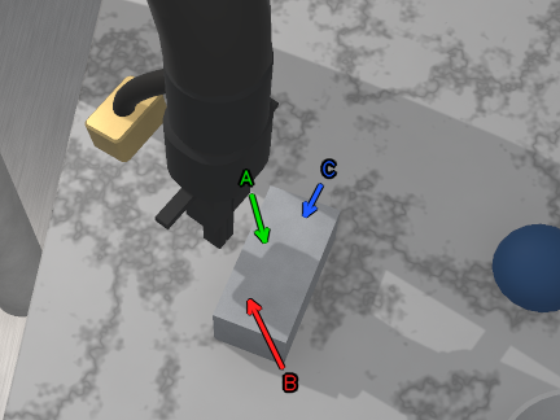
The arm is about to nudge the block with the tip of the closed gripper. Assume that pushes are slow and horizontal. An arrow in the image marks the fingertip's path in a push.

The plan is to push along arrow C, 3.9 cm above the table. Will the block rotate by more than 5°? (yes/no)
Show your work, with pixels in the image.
The push goes from [320, 185] to [305, 215].
In the image, it goes mostly down.
The center of mass is at [276, 274]. Projected to the push's height, it's at [277, 266].
The push's line passes through the center of mass.
Pushing down, through the center of mass, slides it with almost no turn.
Answer: no
